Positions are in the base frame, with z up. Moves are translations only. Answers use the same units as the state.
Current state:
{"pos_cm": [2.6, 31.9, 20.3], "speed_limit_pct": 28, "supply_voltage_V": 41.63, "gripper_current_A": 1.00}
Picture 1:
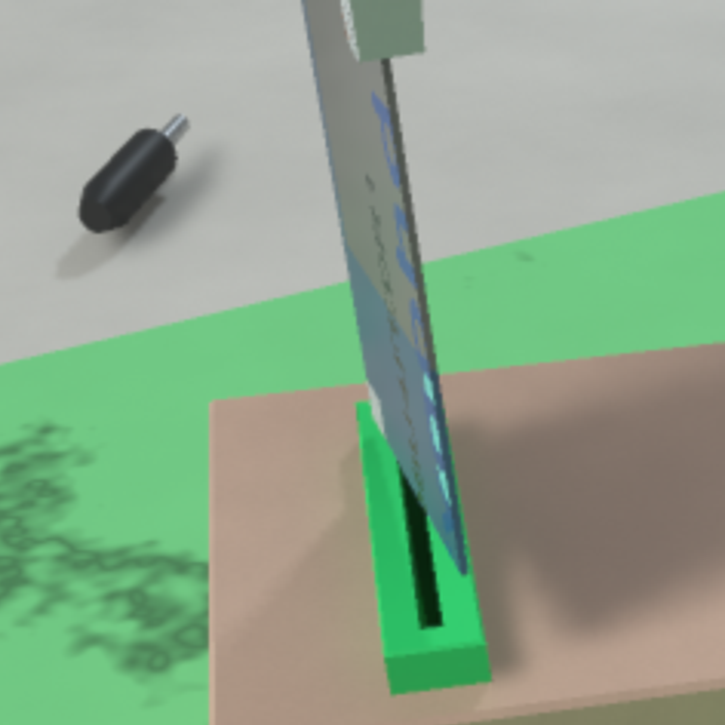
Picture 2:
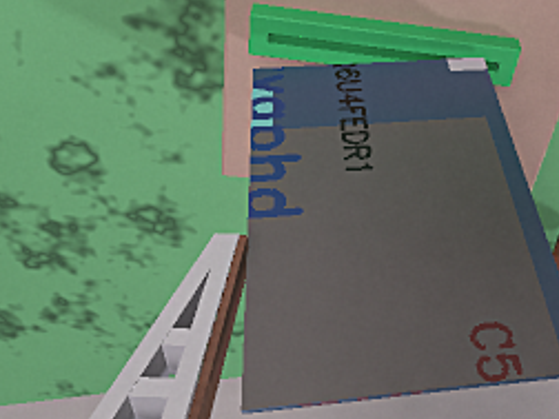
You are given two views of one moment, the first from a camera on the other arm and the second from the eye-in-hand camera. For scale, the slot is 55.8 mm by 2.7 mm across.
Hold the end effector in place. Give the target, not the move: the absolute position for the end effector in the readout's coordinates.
[2.6, 31.9, 20.3]

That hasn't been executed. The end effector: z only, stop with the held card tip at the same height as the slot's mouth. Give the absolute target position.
[2.6, 31.9, 19.9]

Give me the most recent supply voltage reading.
41.63 V
